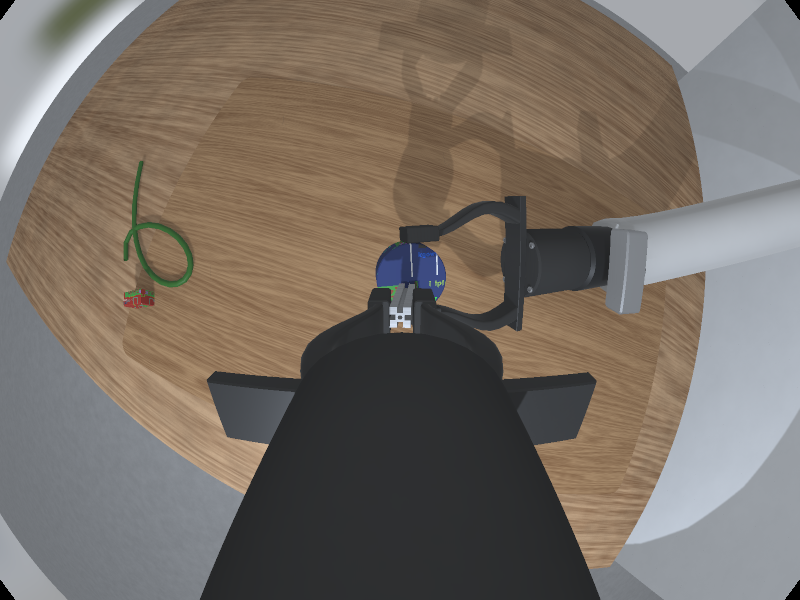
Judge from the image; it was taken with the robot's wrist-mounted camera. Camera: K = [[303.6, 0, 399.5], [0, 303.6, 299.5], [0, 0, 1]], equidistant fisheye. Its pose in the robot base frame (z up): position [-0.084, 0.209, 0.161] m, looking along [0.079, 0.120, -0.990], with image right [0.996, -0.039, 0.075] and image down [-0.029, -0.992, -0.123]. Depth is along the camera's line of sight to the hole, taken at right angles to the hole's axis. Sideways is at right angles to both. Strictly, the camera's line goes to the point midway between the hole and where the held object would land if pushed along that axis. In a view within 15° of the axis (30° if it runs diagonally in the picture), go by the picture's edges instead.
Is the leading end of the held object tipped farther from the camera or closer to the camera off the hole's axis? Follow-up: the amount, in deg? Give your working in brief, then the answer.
Leading end at (407, 291)
50 mm back along its center line: (400, 315)
If it were straight, that would be at (420, 319)
The difference has a component of 11.9 px closer to the camera
At about 1.94 px/mm, that's 11.9 / 1.94 = 6.1 mm
Its tail end leans asin(6.1 / 50) = 7° that way, so its leading end points farther from the camera
Final answer: Farther, 7 degrees

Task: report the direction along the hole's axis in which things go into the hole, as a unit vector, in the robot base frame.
[-0.03, 0.41, -0.91]

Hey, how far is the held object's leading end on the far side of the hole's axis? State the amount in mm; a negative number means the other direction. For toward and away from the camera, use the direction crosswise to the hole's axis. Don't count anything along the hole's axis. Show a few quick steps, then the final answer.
Leading end at (407, 291), hole at (410, 289)
Gap along the axis ≈ 8.4 mm
Pushed straight in, it lands at (405, 288)
Its miss has a component of 4.3 px closer to the camera
Scale that way ≈ 1.44 px/mm
Offset = 4.3 / 1.44 = 3.0 mm
Final answer: -3.0

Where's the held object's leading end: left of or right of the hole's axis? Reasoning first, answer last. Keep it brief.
Leading end at (407, 291), hole at (410, 289)
Gap along the axis ≈ 8.4 mm
Pushed straight in, it lands at (405, 288)
Its miss has a component of 4.1 px left
Scale that way ≈ 1.51 px/mm
Offset = 4.1 / 1.51 = 2.7 mm
Final answer: Left

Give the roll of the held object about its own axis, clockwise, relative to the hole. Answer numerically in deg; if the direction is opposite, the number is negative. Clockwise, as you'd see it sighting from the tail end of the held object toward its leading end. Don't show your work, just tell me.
4

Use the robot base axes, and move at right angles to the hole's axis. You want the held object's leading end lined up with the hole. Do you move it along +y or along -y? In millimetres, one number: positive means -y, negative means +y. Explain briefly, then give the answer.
Move right ≈ 2.7 mm, along [0.89, 0.42, 0.16]
Move farther from the camera ≈ 3.0 mm, along [0.45, -0.81, -0.38]
y: 2.7 × 0.42 + 3.0 × -0.81 = -1.3 mm
Final answer: 1.3

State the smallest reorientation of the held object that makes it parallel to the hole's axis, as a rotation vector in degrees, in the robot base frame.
[2, 10, 4]

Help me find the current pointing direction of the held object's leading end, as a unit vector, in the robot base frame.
[0.17, 0.37, -0.92]

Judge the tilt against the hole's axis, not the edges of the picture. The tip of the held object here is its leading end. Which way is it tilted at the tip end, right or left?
right

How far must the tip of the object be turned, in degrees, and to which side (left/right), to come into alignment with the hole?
9 degrees, left

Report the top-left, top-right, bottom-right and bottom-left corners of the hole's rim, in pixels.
(402, 282), (418, 281), (419, 297), (403, 298)

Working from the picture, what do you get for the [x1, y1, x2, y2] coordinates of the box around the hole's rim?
[402, 281, 419, 298]

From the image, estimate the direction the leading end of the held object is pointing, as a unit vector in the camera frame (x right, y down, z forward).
[0.08, -0.25, 0.96]

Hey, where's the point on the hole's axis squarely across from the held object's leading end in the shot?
(412, 293)

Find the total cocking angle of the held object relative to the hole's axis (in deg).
11 degrees
